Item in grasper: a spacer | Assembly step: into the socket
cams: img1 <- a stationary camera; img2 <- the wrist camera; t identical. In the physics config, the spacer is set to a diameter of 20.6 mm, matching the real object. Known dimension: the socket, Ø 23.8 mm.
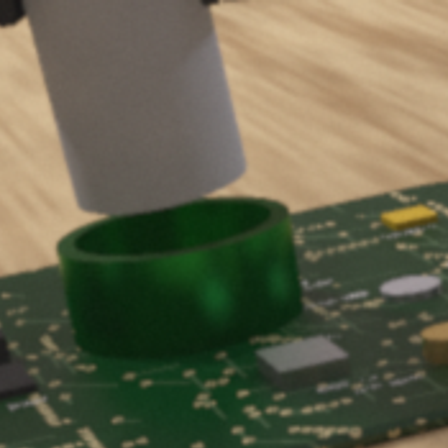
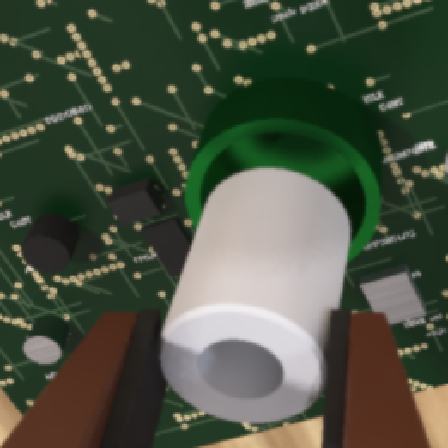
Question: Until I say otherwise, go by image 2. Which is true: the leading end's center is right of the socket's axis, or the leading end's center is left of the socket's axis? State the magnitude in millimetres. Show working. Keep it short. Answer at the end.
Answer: Leading end at [277, 227], socket at [283, 202]
Gap along the axis ≈ 5.3 mm
Pushed straight in, it lands at [281, 204]
Its miss has a component of 1.4 px left
Scale that way ≈ 7.01 px/mm
Offset = 1.4 / 7.01 = 0.2 mm
Final answer: Left, 0.2 mm

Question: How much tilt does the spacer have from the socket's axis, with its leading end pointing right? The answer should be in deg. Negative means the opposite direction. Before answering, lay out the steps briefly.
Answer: Leading end at [277, 227]
20 mm back along its center line: [250, 331]
If it were straight, that would be at [258, 325]
The difference has a component of 7.2 px left
At about 8.11 px/mm, that's 7.2 / 8.11 = 0.9 mm
Its back end leans asin(0.9 / 20) = 3° that way, so its leading end points right
Final answer: 3

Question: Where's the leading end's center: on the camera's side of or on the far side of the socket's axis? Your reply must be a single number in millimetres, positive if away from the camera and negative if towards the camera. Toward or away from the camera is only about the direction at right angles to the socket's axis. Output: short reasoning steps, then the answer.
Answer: Image 2: leading end at [277, 227], socket at [283, 202]
Image 1: leading end at [162, 184], socket at [172, 227]
Let g be the gap along the axis, d the offset away from image 2's camera, and s the offset to the right in image 2
s ≈ -0.2 mm
In image 2 it looks 3.5 mm out along the axis: 0.6 g + 0.8 d = 3.5
In image 1 it looks 5.1 mm out along the axis: 0.97 g - 0.21 d - 0.08 s = 5.1
Solving: g = 5.3 mm, d = 0.4 mm
Final answer: 0.4

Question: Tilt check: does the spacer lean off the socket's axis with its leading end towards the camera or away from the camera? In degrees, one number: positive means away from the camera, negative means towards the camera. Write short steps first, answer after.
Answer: If it were straight, the spacer would be seen about 38° from end-on
It's seen about 42° from end-on
Its back end leans 42 - 38 = 4° away from the camera, so its leading end points towards the camera
Final answer: -4
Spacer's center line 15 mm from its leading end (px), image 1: [131, 59]
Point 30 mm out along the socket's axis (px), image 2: [256, 350]
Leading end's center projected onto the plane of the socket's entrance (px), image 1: [170, 228]
